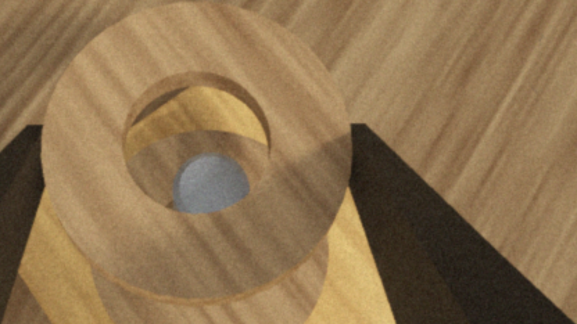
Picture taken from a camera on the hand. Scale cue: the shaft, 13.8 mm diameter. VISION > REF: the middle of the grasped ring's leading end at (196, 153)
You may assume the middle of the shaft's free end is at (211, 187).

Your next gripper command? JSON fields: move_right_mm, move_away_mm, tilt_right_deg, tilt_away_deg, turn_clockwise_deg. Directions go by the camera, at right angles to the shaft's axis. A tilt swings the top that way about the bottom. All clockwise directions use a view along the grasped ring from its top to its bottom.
{"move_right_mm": 2.7, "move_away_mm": -2.6, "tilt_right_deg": 0, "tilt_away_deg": 0, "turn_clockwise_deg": 0}
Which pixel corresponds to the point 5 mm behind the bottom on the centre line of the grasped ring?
(196, 143)
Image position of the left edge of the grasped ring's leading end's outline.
(47, 149)
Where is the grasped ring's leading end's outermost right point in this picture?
(346, 157)
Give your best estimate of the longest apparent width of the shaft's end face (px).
64 px
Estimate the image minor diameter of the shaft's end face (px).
62 px
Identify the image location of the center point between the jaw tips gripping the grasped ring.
(196, 147)
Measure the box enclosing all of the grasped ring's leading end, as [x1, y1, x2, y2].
[47, 18, 346, 306]
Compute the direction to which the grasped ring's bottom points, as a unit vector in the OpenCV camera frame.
[0.02, 0.46, 0.89]
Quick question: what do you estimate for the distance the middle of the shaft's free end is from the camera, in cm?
18.9 cm
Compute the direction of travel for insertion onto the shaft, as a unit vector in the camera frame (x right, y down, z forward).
[0.02, 0.46, 0.89]
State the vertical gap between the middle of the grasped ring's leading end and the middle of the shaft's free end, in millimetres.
10.8 mm
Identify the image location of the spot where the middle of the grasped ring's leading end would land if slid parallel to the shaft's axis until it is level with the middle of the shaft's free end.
(196, 172)
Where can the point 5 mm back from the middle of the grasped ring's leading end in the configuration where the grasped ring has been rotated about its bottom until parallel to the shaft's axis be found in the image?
(196, 143)
